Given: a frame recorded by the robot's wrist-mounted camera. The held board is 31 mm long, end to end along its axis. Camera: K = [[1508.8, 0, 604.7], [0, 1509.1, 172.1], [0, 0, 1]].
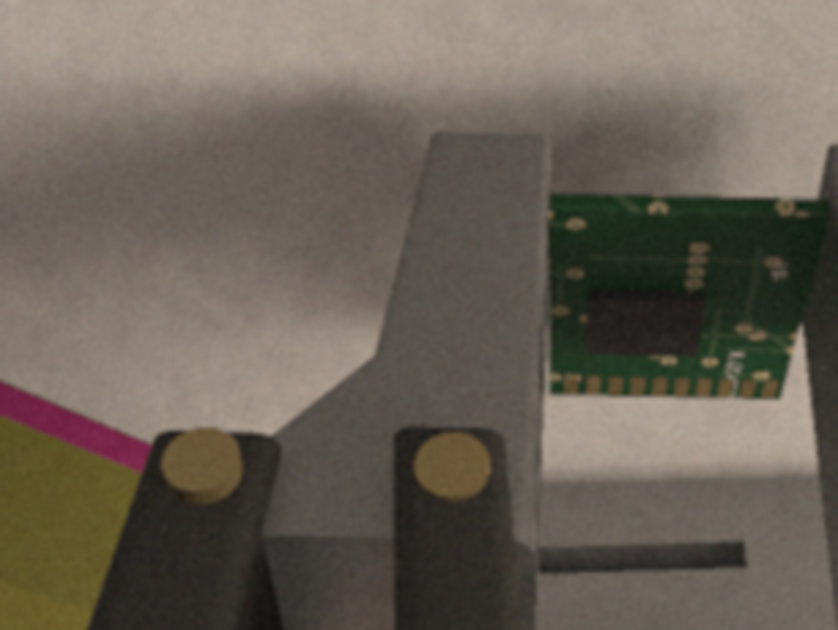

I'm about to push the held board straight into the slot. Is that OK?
Not yet. Tilt the held board's rear end 5.2° farther from the camera, pivoting on its leading end. Turn it 3.1° counterclockwise, as seen from its rear end. Then slide it straight in.

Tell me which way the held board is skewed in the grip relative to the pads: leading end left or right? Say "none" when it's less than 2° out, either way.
none
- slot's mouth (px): (642, 557)
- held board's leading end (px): (664, 390)
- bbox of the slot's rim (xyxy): [538, 540, 747, 574]
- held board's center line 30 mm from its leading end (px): (688, 210)
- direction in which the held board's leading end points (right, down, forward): [-0.03, 0.58, 0.82]
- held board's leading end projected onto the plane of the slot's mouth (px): (645, 559)
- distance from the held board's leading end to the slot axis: 0.3 mm
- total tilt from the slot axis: 5.2°
